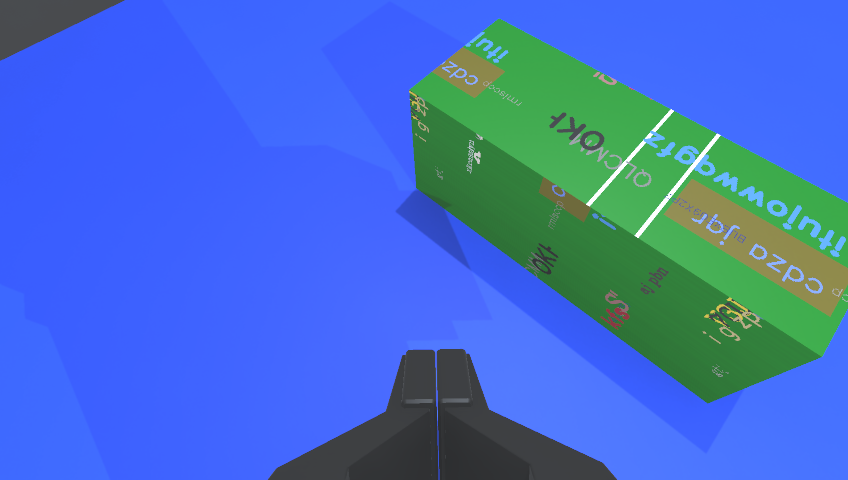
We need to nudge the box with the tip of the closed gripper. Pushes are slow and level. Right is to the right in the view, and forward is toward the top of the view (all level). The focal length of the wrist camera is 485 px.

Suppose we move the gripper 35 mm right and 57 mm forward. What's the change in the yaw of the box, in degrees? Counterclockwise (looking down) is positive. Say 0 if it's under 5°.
-21

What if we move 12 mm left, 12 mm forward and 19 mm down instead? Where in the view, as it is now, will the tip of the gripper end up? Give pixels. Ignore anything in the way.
(393, 366)

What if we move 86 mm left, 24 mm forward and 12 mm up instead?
(61, 282)

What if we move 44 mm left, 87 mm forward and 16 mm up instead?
(278, 73)
